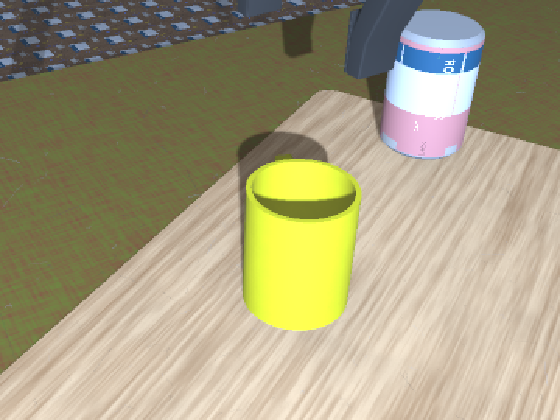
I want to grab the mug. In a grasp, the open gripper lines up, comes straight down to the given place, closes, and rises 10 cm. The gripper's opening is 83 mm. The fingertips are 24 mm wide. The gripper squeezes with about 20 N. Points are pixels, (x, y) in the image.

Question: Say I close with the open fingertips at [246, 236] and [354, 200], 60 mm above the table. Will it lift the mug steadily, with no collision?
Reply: Yes.
